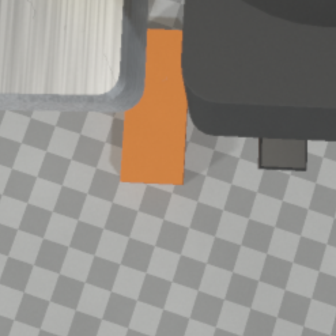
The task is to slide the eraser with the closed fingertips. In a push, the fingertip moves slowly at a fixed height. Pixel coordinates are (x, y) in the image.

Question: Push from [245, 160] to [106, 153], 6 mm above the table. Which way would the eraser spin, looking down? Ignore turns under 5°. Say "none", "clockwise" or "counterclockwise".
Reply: clockwise
